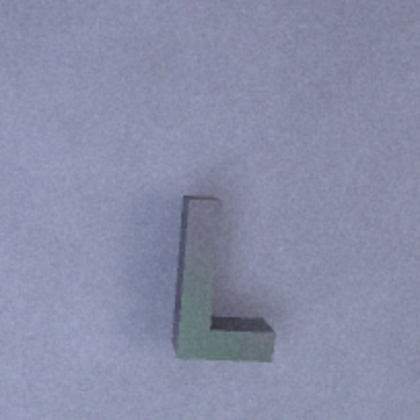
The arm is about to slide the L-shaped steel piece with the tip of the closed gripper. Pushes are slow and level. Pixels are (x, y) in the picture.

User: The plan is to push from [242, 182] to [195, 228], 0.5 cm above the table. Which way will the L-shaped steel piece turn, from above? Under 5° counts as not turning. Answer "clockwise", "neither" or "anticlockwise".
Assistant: anticlockwise
